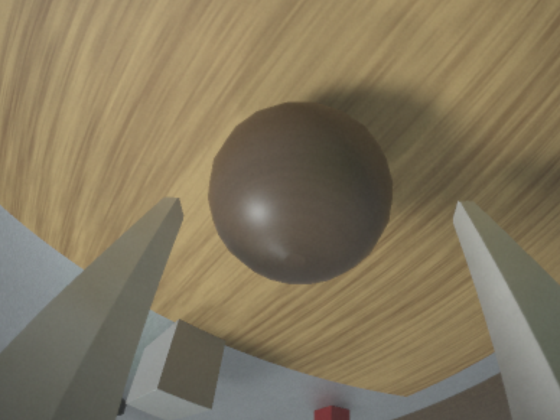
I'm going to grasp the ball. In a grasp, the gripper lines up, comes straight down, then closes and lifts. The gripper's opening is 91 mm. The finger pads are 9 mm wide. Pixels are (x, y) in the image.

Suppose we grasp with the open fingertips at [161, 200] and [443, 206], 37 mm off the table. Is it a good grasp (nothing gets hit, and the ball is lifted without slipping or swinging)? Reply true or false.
true
